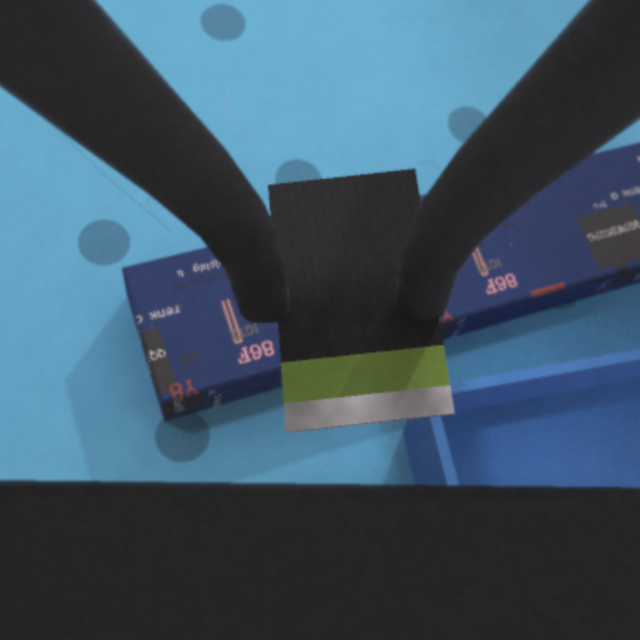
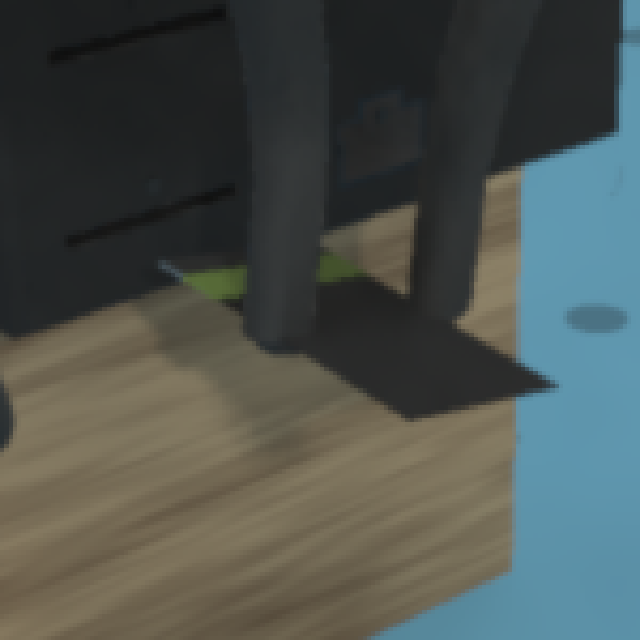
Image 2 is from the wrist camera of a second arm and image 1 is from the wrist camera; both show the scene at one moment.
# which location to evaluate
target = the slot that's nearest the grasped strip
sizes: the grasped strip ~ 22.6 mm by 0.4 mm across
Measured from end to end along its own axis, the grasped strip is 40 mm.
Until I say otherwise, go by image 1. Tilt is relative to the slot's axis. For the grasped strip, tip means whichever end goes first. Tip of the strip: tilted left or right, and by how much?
Right by 5°

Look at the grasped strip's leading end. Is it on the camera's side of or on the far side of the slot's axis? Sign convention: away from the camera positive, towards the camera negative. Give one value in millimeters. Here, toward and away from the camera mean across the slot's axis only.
-0.1

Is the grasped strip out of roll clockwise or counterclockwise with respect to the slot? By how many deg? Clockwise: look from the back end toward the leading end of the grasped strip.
12° clockwise

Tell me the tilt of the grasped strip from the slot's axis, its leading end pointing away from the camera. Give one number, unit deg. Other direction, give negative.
-5

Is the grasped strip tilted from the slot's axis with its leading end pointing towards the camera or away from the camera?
Towards

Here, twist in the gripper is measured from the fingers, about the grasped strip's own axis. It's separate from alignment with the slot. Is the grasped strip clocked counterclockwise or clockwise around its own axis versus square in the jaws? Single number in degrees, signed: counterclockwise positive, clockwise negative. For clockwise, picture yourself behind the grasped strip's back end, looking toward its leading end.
-3
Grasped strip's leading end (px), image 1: (370, 423)
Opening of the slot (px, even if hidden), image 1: (387, 528)
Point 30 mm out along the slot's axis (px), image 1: (380, 310)
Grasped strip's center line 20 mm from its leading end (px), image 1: (354, 290)
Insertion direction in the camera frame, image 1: [0.02, 0.94, -0.33]
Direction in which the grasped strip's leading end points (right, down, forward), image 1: [0.10, 0.91, -0.41]
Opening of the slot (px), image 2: (154, 216)
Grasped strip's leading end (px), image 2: (237, 251)
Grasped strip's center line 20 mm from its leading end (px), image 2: (357, 324)
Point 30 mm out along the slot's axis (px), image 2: (312, 302)
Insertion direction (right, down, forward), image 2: [-0.63, -0.40, 0.66]
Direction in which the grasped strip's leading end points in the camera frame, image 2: [-0.68, -0.46, 0.57]
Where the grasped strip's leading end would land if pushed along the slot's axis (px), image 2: (167, 213)
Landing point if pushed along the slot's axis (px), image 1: (373, 528)
